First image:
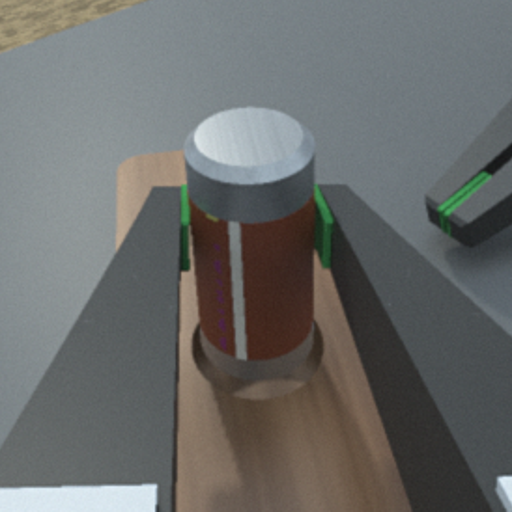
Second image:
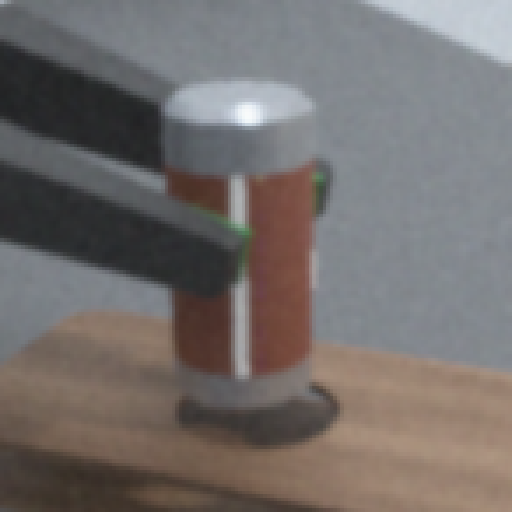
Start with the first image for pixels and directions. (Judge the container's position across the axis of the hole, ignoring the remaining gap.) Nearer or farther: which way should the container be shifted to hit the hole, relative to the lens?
Farther

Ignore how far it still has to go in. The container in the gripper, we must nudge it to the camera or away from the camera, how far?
Away from the camera, 2.6 mm.

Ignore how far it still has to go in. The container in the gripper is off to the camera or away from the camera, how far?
To the camera, 2.6 mm.
